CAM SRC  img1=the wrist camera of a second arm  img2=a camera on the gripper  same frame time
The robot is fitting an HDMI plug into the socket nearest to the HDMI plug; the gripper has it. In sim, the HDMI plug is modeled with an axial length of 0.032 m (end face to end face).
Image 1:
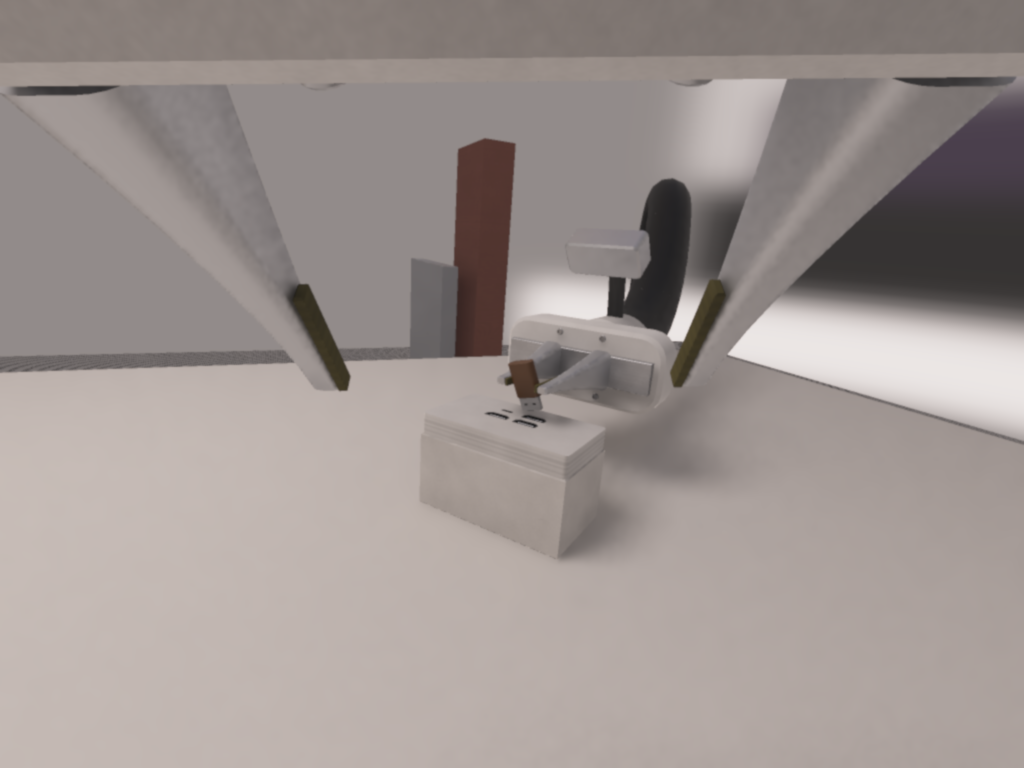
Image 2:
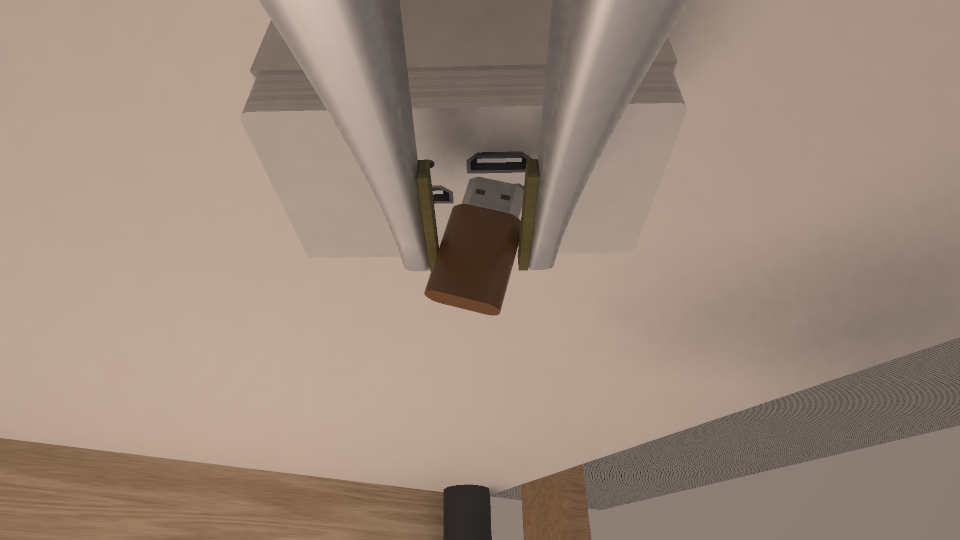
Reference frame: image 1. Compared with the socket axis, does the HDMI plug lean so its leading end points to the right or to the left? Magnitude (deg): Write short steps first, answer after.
Leading end at (533, 408)
30 mm back along its center line: (521, 364)
If it were straight, that would be at (537, 362)
The difference has a component of 16.2 px to the left
At about 1.63 px/mm, that's 16.2 / 1.63 = 9.9 mm
Its rear end leans asin(9.9 / 30) = 19° that way, so its leading end points to the right
Answer: right, 19 deg
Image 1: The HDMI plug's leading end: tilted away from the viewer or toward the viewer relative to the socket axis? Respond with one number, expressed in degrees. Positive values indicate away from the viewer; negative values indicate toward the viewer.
2
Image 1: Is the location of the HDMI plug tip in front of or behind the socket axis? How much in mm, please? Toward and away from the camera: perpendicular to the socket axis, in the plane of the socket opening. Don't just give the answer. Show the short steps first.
Image 1: leading end at (533, 408), socket at (534, 418)
Image 2: leading end at (497, 185), socket at (499, 162)
Let g be the gap along the axis, d the offset away from image 1's camera, and s the offset to the right in image 1
s ≈ -1.2 mm
In image 1 it looks 6.0 mm out along the axis: 0.94 g + 0.34 d = 6.0
In image 2 it looks 5.4 mm out along the axis: 0.69 g - 0.66 d - 0.31 s = 5.4
Solving: g = 6.6 mm, d = -0.7 mm
Answer: in front, 0.7 mm
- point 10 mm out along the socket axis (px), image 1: (535, 403)
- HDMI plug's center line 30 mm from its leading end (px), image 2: (463, 296)
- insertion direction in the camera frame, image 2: [-0.01, -0.82, 0.58]
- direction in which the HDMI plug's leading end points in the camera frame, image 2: [0.26, -0.88, 0.39]
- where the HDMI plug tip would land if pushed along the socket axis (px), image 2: (496, 166)
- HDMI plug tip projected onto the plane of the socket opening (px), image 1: (532, 418)
